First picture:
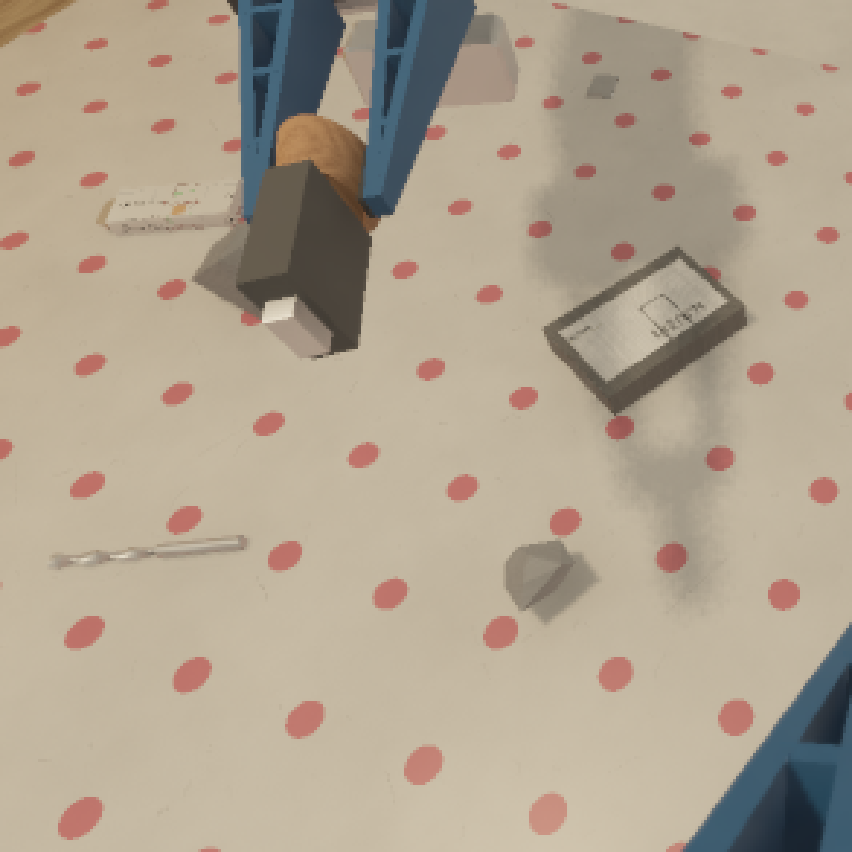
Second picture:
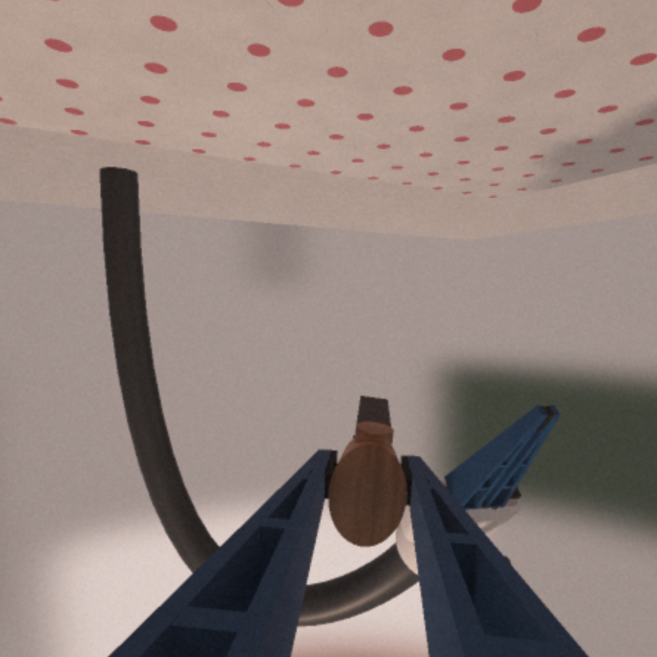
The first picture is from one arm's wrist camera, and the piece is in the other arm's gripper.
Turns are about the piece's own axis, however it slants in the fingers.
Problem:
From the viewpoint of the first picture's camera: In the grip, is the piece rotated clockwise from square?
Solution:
No
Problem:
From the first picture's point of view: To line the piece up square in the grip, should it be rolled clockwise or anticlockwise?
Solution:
Clockwise
